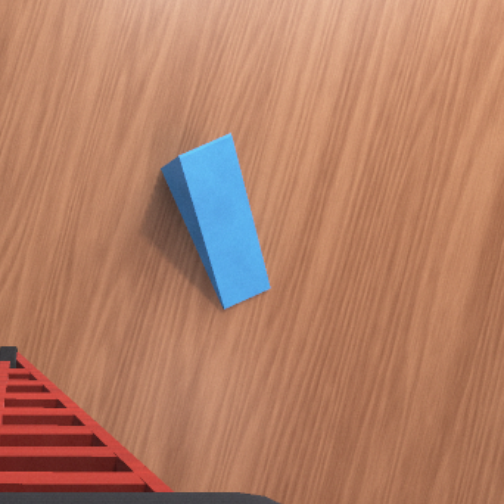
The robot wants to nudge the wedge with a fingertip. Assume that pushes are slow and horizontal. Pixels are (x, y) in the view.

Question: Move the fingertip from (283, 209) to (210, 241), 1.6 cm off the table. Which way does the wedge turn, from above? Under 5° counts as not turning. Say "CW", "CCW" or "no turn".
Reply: CW

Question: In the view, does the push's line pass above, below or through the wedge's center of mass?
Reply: Below it

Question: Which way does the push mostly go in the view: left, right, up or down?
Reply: left
